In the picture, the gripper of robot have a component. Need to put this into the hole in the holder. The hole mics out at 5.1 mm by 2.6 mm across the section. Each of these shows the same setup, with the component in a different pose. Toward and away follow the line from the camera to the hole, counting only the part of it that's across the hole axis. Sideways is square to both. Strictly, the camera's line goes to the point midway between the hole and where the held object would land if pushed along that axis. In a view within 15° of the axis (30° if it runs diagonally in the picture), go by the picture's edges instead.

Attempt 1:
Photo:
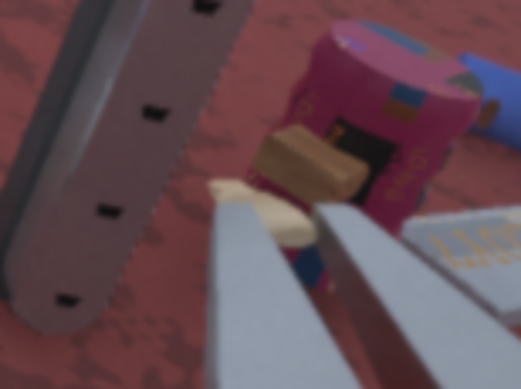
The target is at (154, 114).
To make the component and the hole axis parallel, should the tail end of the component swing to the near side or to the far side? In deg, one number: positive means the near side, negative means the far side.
-19
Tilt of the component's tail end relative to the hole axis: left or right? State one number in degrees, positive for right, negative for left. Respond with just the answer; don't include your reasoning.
+9

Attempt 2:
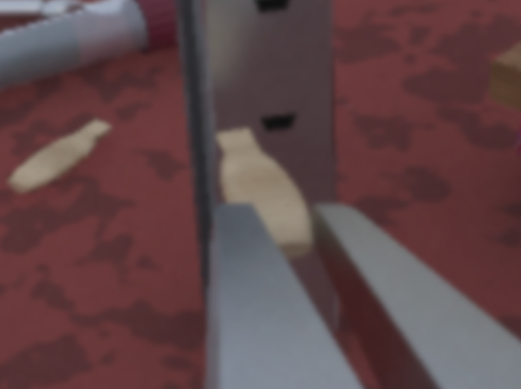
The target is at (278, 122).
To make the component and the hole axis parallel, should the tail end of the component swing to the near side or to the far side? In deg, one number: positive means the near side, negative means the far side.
0
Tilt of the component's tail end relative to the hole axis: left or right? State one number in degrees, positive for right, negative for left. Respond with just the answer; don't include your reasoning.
+6

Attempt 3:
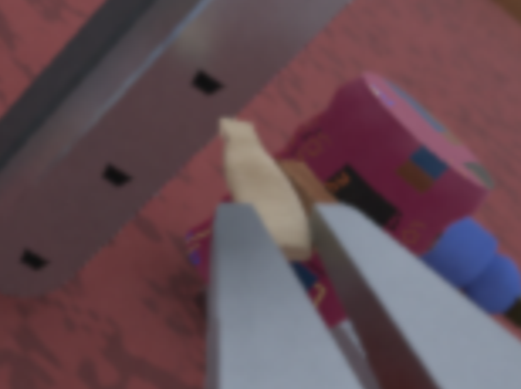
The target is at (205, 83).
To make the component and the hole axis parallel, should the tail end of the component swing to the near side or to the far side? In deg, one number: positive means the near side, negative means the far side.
+3

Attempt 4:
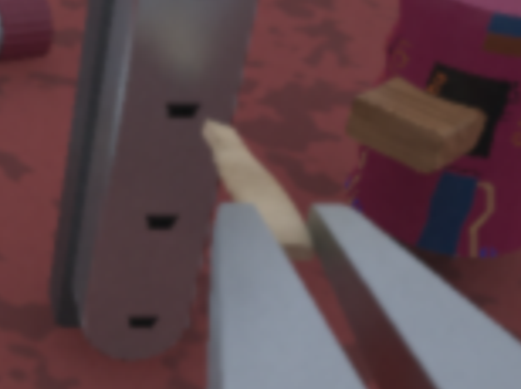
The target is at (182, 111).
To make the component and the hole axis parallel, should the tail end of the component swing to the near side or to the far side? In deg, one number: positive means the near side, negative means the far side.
+7
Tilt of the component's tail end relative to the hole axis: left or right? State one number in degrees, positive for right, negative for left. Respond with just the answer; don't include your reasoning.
+5

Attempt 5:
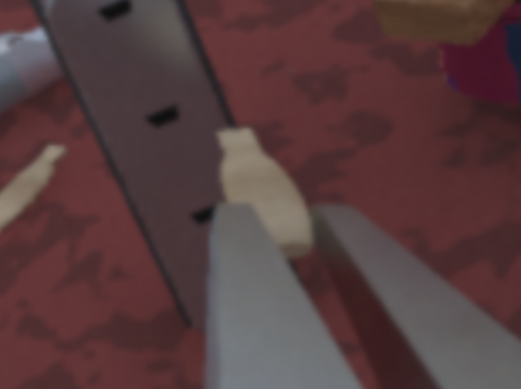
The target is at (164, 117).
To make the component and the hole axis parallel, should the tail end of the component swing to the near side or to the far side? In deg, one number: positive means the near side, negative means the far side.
0
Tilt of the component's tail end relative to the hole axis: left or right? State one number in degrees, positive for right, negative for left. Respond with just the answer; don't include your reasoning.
0

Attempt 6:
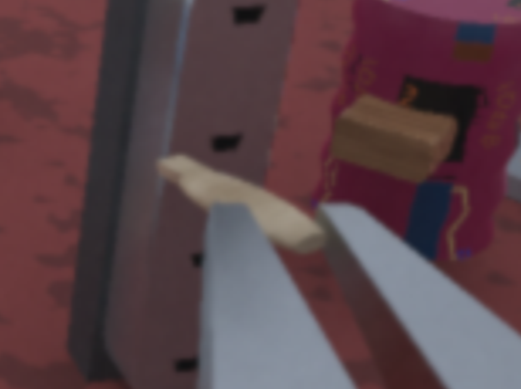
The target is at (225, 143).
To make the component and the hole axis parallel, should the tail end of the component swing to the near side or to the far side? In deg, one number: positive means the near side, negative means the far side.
+6
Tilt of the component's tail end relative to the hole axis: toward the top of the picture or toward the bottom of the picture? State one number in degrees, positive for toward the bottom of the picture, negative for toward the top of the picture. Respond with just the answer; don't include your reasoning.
-13
